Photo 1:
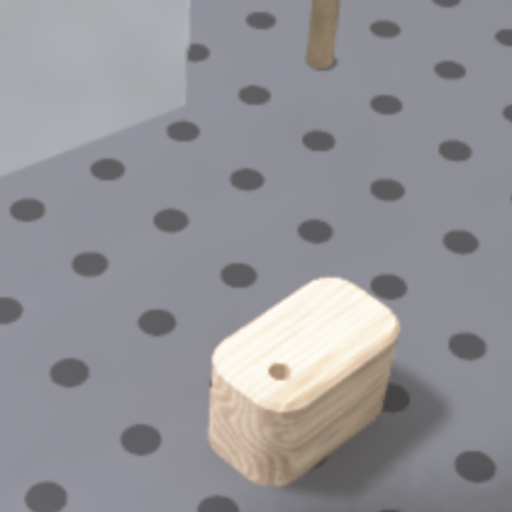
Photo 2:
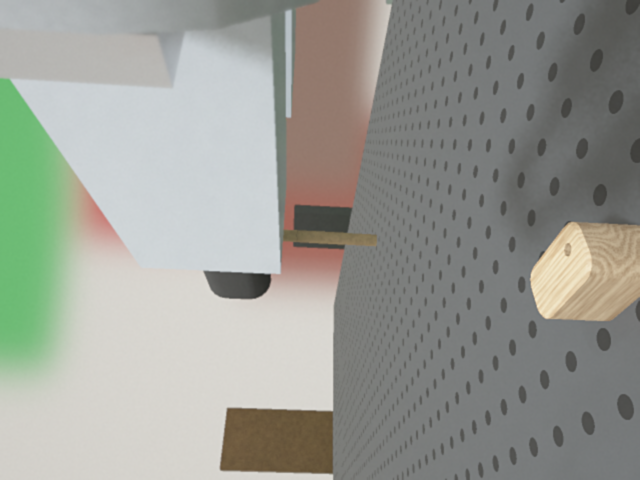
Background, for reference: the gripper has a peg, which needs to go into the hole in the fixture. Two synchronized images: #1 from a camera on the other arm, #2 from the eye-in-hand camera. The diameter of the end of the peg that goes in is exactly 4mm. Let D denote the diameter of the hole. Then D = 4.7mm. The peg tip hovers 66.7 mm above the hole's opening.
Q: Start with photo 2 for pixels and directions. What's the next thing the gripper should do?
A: It's lined up and straight, so slide it straight in.
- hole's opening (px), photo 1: (280, 371)
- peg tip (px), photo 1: (319, 60)
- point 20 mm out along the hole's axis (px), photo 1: (289, 293)
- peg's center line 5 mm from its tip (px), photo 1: (323, 29)
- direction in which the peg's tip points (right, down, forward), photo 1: [-0.01, 0.56, 0.83]
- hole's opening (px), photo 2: (567, 249)
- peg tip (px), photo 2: (376, 240)
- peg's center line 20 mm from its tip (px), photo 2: (317, 237)
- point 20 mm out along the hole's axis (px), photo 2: (510, 246)
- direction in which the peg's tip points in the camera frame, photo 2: [1.00, 0.05, 0.05]
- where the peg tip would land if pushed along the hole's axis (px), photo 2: (567, 249)
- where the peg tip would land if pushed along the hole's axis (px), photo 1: (280, 371)
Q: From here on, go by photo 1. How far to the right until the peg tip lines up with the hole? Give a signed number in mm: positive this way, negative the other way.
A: 0.0
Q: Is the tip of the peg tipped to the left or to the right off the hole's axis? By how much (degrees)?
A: right, 0.4 degrees
